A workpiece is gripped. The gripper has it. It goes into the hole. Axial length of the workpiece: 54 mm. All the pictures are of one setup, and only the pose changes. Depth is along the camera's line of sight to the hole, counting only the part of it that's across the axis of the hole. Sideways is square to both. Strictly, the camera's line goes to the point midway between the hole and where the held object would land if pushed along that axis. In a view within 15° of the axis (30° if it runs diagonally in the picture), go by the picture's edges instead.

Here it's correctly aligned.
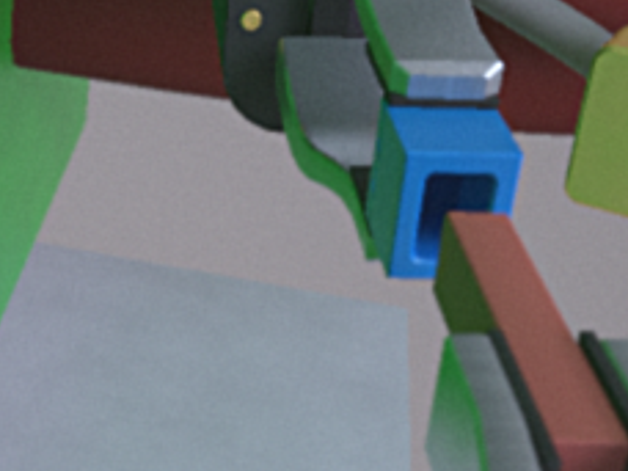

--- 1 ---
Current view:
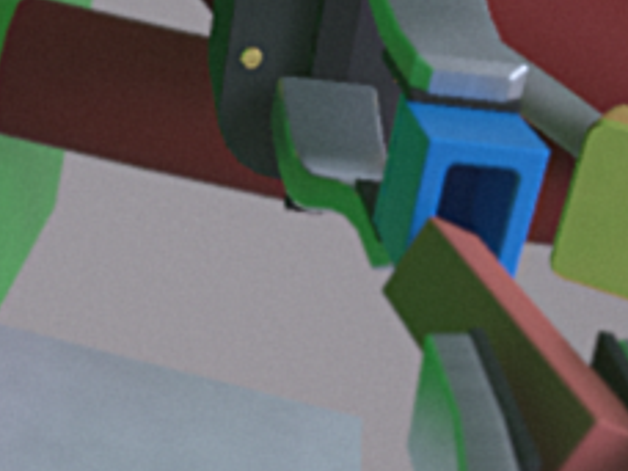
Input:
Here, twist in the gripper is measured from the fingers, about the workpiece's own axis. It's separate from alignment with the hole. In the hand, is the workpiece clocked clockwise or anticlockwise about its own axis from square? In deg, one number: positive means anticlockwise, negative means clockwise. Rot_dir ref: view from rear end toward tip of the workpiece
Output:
-26

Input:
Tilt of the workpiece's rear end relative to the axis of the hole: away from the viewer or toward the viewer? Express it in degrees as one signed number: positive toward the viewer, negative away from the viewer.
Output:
-6

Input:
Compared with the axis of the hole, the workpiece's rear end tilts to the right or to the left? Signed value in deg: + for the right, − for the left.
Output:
6

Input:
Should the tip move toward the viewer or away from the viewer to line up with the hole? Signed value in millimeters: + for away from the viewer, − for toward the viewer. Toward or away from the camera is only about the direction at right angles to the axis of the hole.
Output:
-2

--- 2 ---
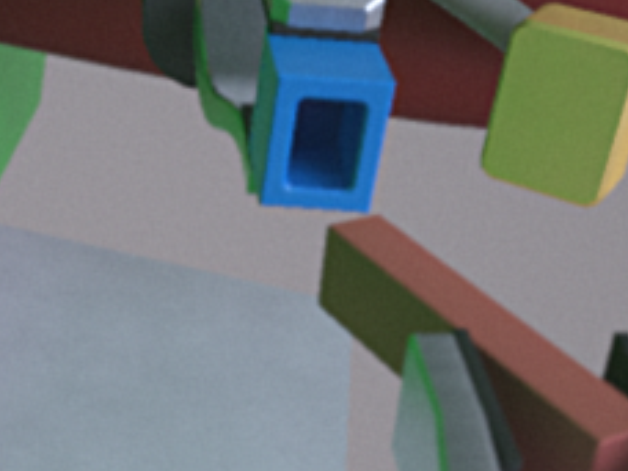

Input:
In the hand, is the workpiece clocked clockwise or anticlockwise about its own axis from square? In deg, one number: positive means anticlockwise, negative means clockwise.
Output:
0

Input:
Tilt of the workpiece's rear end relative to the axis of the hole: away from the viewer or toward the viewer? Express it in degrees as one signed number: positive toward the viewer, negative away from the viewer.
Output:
-10

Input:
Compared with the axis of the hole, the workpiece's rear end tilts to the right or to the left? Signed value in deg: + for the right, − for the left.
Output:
24

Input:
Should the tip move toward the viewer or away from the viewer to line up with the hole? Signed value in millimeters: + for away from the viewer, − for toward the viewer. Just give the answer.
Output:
-9
